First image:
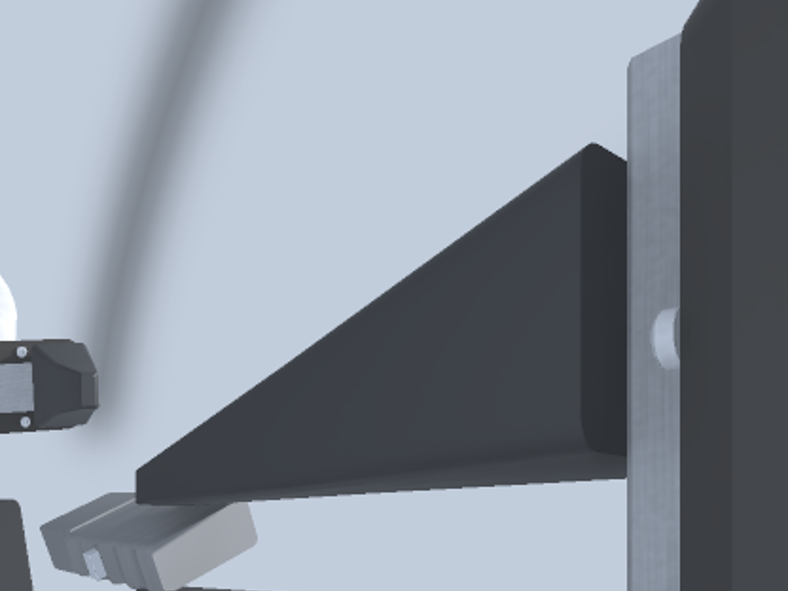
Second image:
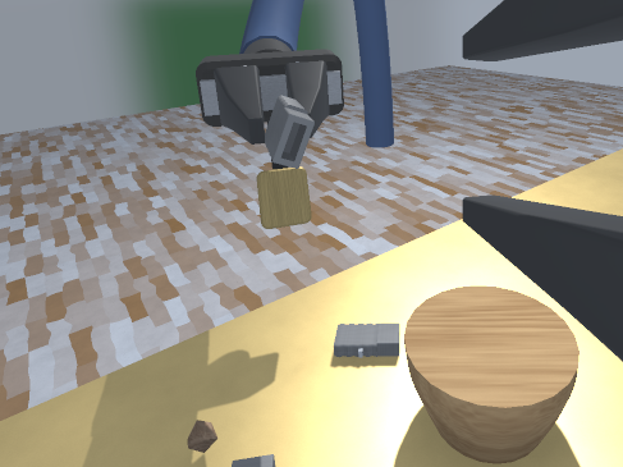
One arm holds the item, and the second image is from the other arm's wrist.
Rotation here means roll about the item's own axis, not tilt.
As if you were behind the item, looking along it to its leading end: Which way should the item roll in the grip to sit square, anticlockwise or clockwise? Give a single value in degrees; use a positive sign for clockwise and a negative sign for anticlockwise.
24
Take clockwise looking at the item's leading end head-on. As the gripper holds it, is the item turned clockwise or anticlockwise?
Clockwise
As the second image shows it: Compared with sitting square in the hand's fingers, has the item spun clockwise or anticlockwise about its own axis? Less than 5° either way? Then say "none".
Clockwise
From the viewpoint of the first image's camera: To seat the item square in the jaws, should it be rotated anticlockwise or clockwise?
Clockwise
